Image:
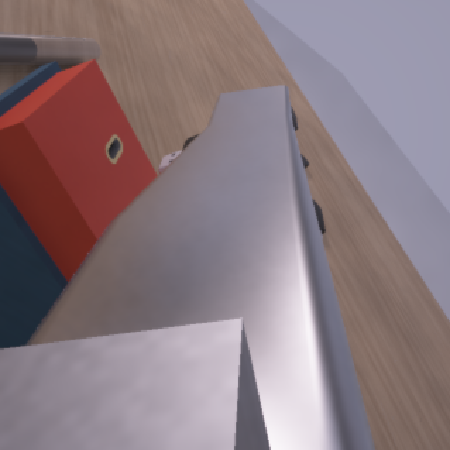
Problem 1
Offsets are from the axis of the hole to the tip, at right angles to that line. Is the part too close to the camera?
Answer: No.

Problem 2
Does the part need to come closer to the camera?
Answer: Yes.

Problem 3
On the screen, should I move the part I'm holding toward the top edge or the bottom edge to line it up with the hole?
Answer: top

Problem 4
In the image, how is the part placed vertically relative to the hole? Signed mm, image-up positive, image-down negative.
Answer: -8 mm
